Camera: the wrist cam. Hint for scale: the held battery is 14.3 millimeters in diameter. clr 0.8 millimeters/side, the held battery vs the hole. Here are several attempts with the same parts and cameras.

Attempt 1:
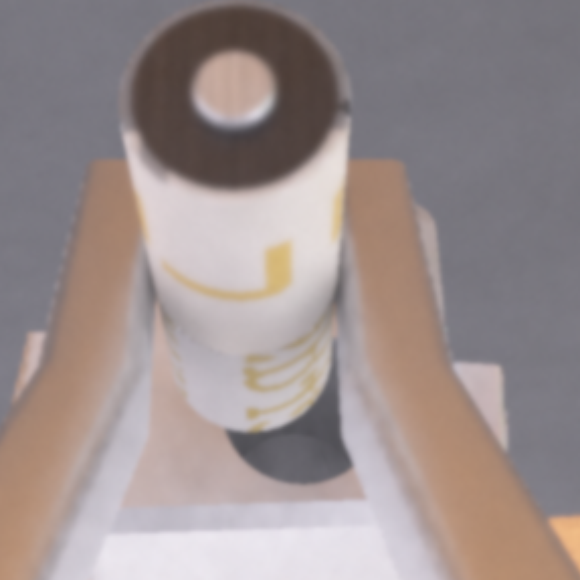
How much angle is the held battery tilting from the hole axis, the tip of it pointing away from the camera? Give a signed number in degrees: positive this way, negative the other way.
2
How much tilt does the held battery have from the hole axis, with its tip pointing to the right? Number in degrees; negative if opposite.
1
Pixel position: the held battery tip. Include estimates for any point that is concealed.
(250, 354)
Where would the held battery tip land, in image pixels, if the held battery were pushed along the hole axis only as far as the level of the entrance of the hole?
(251, 414)

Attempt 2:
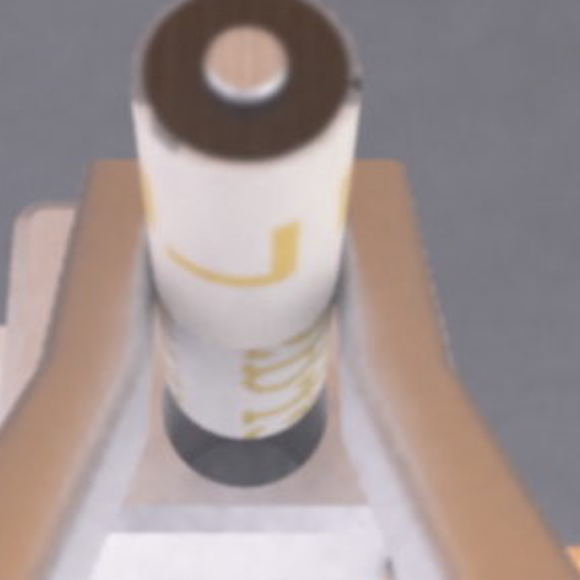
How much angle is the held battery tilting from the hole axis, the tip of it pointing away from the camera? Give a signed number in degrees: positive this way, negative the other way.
0
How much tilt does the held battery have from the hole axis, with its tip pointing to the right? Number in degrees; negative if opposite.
0
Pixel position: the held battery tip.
(245, 362)
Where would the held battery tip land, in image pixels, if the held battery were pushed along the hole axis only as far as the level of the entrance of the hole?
(245, 406)

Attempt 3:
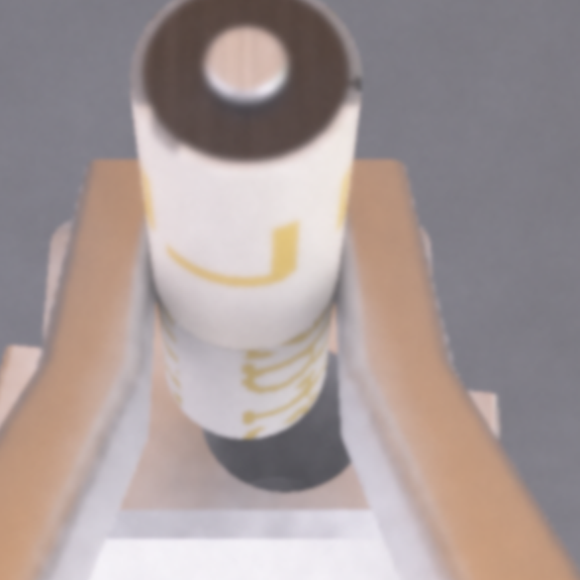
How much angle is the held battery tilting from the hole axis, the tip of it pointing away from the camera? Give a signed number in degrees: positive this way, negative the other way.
6
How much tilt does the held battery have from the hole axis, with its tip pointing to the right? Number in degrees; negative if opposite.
0
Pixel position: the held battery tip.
(245, 362)
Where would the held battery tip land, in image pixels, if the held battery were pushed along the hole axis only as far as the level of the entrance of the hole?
(245, 412)

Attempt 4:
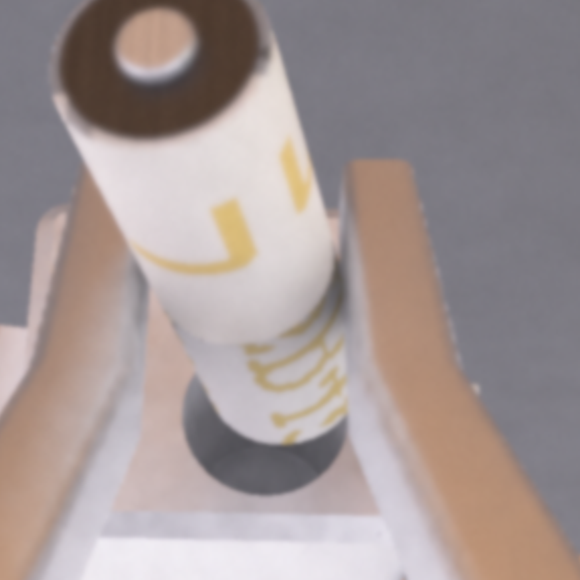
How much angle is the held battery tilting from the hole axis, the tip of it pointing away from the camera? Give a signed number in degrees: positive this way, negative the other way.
-2
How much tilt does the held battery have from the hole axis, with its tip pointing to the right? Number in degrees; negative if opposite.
11
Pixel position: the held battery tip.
(285, 368)
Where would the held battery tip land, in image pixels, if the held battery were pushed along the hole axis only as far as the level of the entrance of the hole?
(283, 414)

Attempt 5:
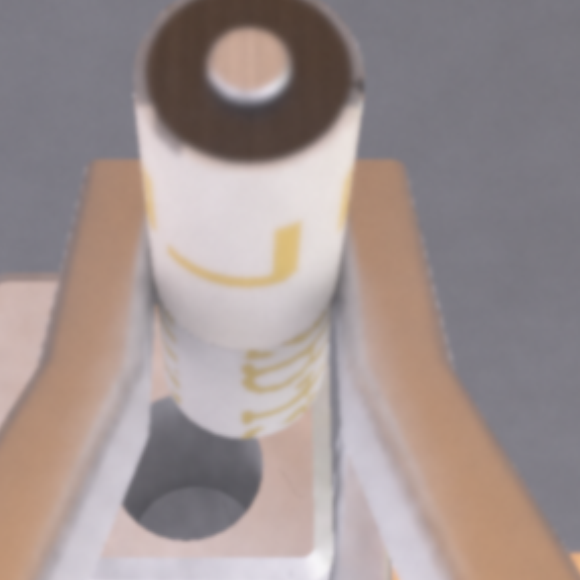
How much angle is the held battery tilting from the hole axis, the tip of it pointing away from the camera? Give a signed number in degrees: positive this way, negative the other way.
0
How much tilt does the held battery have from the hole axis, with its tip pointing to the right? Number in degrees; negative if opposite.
0
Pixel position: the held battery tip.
(244, 362)
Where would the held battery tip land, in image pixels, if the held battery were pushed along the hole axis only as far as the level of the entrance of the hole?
(243, 461)

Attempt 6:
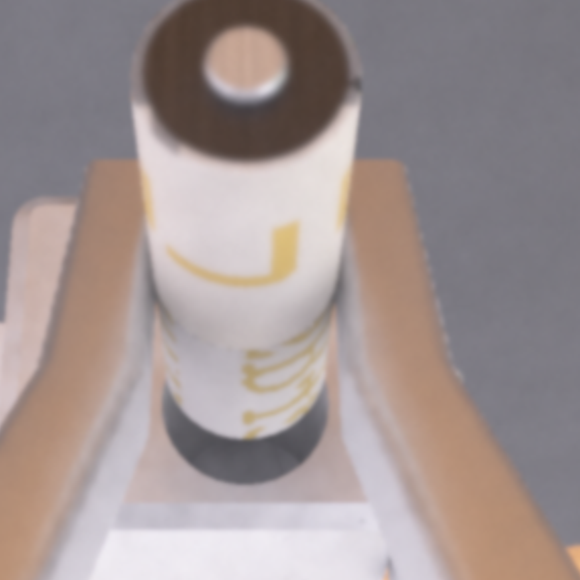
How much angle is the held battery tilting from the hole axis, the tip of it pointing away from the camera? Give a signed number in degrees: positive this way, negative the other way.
0
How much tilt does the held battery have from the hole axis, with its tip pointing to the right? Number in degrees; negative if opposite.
0
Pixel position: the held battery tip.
(245, 362)
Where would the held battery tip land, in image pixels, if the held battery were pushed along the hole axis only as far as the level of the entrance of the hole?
(245, 402)

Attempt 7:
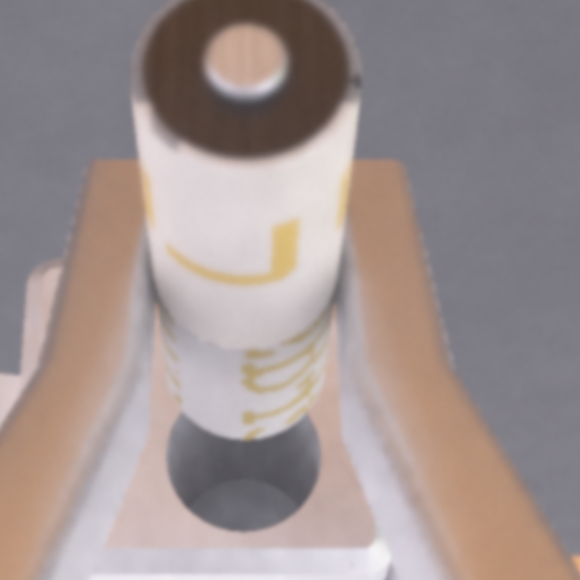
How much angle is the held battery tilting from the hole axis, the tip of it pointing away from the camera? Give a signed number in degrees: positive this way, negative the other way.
0
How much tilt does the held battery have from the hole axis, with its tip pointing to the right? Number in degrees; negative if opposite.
0
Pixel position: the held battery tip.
(245, 363)
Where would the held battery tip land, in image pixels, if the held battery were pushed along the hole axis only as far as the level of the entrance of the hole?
(245, 450)

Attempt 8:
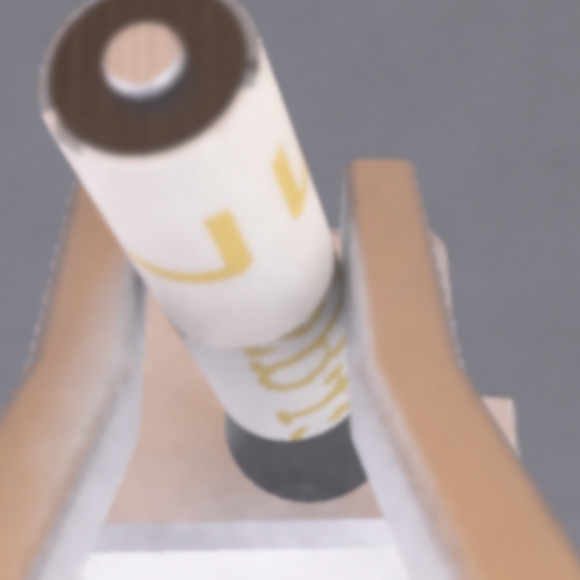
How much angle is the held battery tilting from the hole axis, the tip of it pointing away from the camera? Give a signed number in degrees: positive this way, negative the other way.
5
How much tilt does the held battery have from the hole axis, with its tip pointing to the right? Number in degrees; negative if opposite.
11
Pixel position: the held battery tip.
(292, 364)
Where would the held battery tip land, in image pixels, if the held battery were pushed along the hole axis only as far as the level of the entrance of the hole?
(289, 426)
